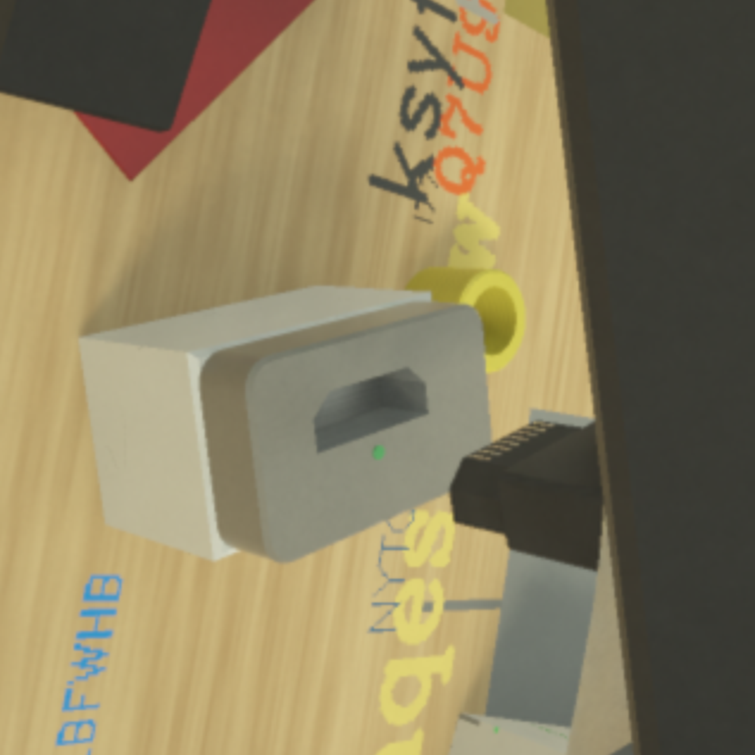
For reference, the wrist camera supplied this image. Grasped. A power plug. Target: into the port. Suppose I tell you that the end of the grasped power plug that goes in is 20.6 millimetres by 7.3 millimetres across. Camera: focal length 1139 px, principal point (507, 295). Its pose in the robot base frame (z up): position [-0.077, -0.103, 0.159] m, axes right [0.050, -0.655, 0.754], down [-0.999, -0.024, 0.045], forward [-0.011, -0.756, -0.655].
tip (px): (502, 464)
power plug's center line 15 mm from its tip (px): (597, 482)
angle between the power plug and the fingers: 50 degrees
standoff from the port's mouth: 22.7 mm
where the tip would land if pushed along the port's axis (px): (381, 441)
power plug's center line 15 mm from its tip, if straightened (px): (597, 482)

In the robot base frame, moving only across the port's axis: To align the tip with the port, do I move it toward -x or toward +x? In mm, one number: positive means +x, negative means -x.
5.2

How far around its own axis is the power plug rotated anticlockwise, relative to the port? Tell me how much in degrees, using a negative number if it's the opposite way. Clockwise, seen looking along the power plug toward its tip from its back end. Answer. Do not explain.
4

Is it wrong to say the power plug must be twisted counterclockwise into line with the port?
Yes

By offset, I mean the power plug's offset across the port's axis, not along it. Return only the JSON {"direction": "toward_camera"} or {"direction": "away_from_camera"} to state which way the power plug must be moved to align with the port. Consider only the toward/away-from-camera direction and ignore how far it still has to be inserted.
{"direction": "toward_camera"}

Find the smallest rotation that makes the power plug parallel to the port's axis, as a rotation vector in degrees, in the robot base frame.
[0, 0, 0]

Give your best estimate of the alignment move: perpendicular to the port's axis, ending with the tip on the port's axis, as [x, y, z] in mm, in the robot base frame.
[5.2, 2.0, 0.0]

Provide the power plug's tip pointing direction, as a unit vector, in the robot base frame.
[0.00, 0.00, -1.00]

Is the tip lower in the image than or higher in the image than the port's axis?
lower
